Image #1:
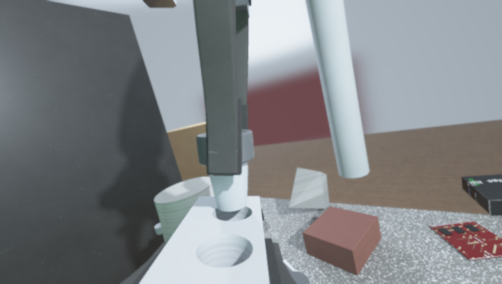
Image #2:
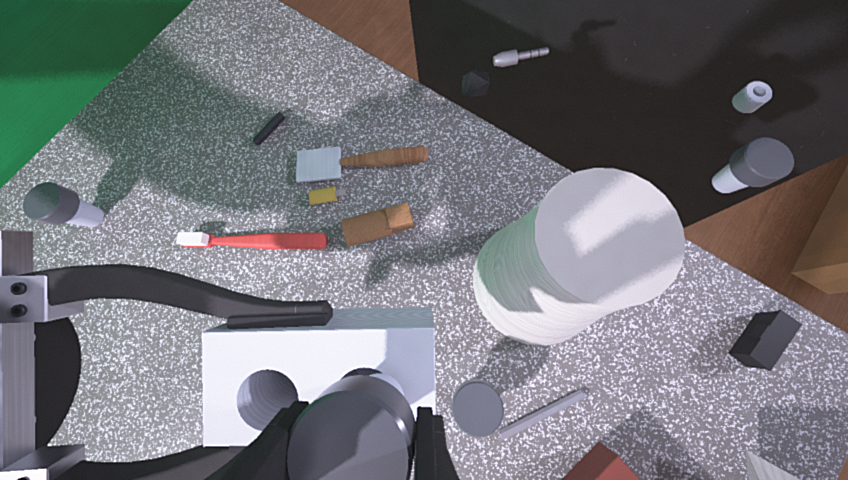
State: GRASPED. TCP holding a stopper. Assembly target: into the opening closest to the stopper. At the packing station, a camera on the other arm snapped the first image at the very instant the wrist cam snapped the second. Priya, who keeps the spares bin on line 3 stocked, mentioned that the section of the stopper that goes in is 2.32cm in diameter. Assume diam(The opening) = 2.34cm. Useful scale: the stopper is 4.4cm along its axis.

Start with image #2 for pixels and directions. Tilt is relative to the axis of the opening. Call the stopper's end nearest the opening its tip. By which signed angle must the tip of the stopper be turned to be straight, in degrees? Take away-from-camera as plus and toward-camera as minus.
-4°
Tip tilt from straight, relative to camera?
4° away from the camera.
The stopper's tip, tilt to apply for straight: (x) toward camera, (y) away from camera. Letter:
x
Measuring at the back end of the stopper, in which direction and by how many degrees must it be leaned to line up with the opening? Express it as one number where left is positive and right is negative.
-5°
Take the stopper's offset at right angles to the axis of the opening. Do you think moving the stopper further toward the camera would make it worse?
Yes
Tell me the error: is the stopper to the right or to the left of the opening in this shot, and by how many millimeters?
To the right, 5.3 millimeters
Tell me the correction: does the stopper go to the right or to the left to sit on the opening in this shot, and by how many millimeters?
To the left, 5.3 millimeters
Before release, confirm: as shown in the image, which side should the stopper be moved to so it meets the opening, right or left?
Left
